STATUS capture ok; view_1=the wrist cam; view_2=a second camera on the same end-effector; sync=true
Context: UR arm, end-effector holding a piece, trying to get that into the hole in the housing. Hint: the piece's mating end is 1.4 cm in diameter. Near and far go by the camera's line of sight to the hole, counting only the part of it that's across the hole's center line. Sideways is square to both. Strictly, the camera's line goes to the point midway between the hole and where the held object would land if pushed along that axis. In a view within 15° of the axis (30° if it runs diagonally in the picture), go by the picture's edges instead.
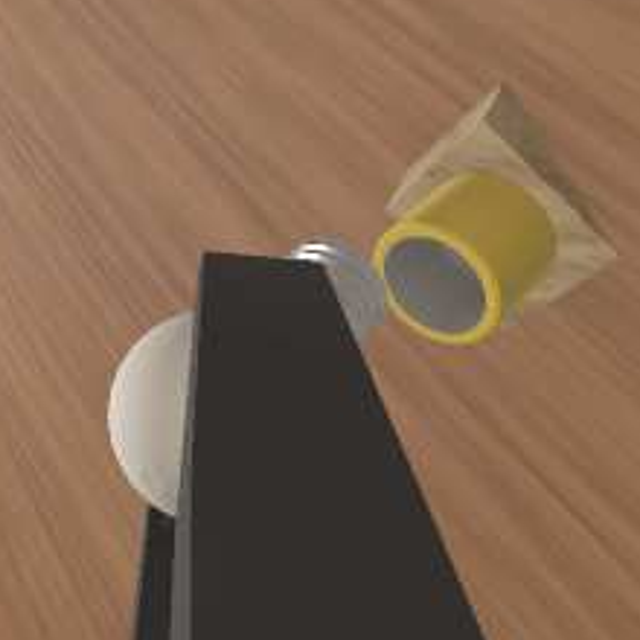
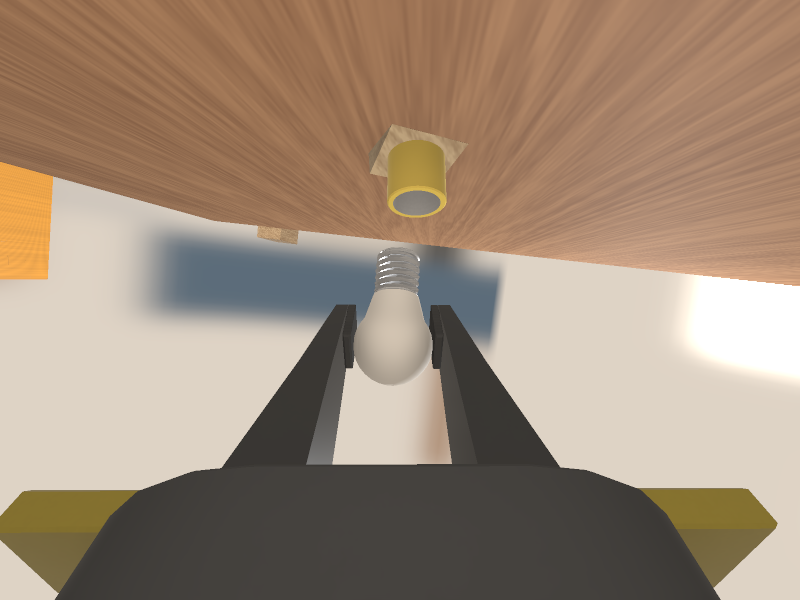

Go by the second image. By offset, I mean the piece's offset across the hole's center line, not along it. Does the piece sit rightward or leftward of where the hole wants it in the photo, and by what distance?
Leftward, 6 mm
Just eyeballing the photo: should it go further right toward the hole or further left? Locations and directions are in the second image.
It should go further right.
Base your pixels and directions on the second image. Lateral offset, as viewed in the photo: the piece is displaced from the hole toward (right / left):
Left
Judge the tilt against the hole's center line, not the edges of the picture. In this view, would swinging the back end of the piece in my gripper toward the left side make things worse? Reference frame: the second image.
Yes
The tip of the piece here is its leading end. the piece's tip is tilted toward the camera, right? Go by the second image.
no
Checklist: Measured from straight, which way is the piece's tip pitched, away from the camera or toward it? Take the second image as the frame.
The tip is pitched 6° away from the camera.
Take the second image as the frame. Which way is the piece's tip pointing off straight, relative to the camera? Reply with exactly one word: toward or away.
away
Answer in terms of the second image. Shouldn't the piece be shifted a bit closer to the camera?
Yes
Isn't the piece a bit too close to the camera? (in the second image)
No
